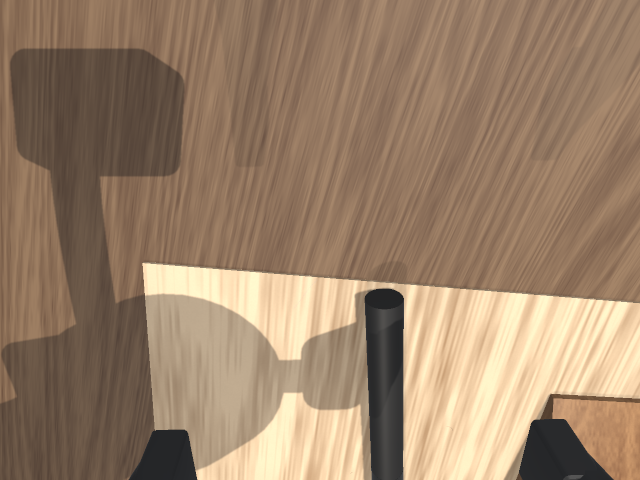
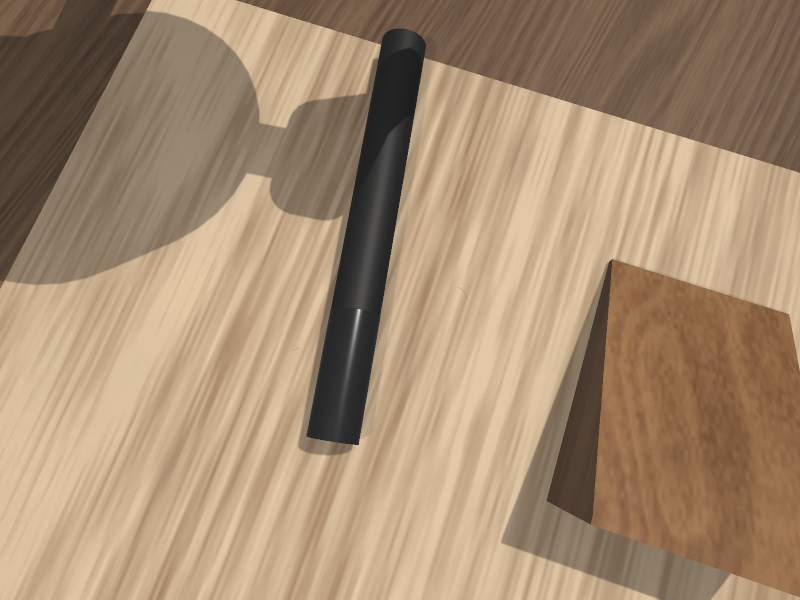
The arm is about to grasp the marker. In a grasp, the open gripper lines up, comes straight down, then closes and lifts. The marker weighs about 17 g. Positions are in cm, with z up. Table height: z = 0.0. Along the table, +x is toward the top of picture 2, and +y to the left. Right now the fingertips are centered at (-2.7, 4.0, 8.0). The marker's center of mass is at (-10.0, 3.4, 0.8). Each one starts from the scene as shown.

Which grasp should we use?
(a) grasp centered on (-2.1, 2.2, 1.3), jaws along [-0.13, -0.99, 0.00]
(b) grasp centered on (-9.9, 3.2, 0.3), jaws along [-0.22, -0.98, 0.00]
(b)

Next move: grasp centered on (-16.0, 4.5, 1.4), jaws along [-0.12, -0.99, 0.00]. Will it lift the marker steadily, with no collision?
No.

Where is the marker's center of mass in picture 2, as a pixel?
(371, 226)
